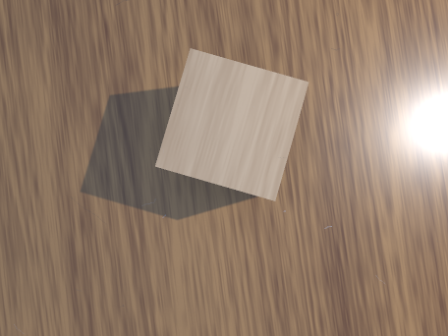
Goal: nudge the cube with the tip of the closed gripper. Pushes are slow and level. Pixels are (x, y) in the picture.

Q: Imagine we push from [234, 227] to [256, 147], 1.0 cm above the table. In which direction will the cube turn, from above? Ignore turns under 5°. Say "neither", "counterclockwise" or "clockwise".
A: counterclockwise

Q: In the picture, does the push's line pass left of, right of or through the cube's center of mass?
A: Right of it

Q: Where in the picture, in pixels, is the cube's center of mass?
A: [232, 132]
